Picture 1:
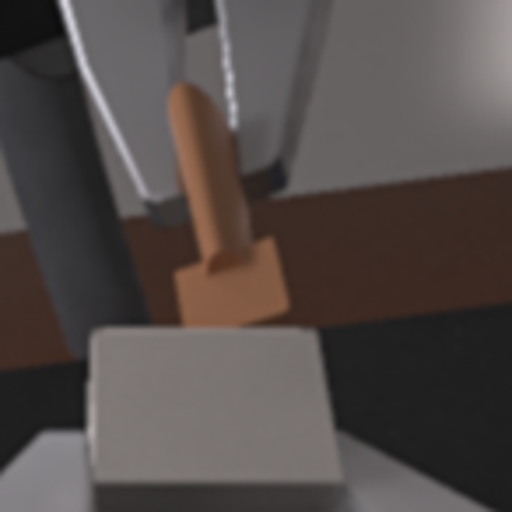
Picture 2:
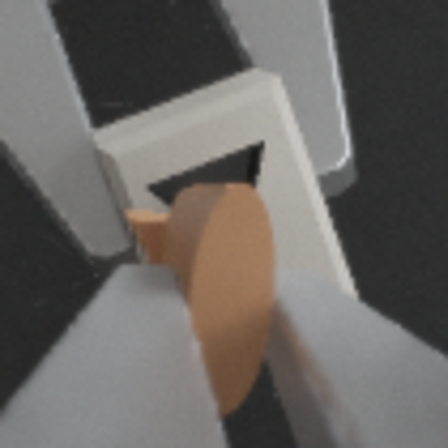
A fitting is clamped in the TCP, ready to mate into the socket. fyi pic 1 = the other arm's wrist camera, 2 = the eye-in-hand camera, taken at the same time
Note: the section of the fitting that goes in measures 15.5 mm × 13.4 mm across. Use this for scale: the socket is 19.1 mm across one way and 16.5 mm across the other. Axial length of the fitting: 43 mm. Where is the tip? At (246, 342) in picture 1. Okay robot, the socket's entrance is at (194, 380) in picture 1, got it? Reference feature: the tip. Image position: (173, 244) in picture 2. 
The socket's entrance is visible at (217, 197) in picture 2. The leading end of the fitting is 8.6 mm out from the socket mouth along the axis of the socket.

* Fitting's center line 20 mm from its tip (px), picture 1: (225, 239)
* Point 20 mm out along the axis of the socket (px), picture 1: (184, 273)
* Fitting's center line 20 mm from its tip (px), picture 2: (196, 266)
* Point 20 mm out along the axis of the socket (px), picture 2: (236, 222)
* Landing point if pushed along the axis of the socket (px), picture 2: (168, 233)
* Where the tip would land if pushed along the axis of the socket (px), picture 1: (252, 390)
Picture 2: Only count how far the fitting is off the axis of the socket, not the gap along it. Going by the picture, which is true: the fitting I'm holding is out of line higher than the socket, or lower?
lower
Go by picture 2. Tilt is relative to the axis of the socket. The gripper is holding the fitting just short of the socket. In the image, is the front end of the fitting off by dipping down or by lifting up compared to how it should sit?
down
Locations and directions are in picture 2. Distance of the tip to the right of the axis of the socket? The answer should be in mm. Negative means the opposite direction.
-7.0
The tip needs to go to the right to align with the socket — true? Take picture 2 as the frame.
Yes
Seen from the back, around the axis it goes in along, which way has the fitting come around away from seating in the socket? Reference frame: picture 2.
Clockwise
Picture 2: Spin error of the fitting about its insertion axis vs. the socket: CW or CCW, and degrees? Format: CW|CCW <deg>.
CW 26
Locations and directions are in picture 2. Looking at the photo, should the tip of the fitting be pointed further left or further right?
It should be pointed further right.
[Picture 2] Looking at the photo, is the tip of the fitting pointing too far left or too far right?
It's pointing too far left.
